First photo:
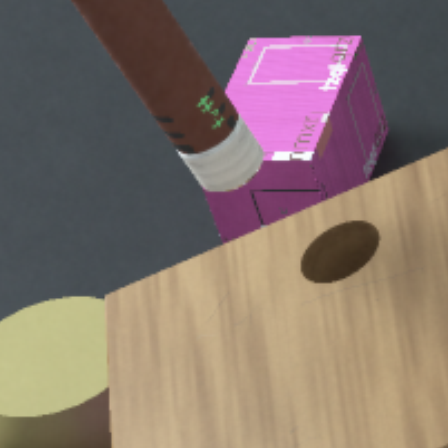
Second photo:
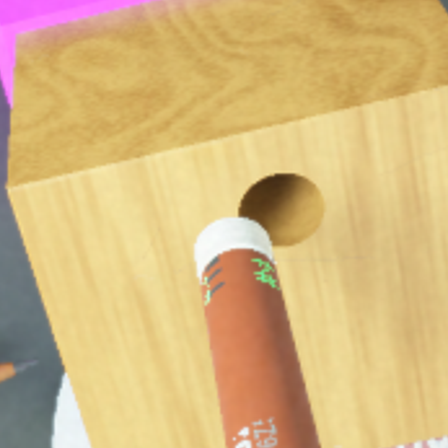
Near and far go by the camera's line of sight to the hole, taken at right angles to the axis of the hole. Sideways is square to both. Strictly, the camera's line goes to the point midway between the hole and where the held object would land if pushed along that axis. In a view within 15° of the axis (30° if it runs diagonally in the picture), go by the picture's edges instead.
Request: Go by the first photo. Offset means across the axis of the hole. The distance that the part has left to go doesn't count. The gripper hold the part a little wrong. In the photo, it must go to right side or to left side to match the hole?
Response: Right side

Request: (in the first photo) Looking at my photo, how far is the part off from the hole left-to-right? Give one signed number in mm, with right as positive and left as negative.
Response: -6.7 mm

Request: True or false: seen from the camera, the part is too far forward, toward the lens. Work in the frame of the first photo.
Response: False

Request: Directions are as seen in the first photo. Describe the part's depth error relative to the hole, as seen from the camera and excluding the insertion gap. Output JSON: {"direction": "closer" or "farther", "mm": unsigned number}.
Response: {"direction": "farther", "mm": 8.5}

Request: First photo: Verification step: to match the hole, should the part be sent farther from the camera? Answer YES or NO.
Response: NO
